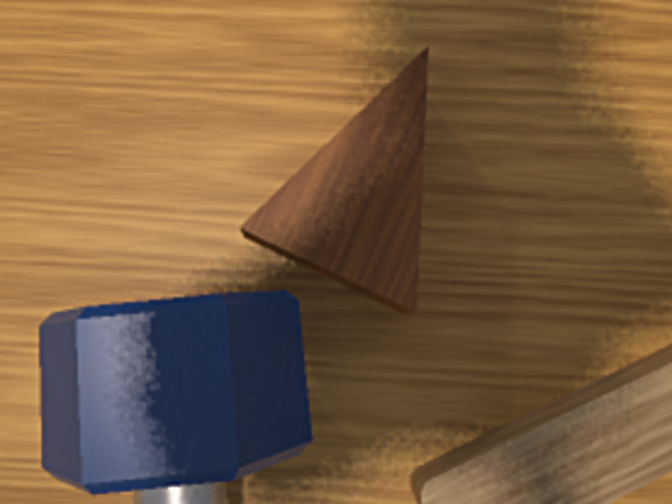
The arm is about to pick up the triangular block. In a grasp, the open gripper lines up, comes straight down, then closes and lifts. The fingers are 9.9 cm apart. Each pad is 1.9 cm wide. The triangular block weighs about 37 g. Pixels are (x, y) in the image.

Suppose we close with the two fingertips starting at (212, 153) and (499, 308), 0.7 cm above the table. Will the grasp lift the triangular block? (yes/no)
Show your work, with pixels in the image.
Way in: clear.
The fingers overlap it by 2.5 cm from their tips.
Width at the pads: 4.8 cm
Once gripped, the pads press on it about 20° from head-on.
Weight: about 37 g
Center of mass: (357, 199), 0.8 cm horizontally from the middle of where it's gripped
The pads can hold that.
Answer: yes
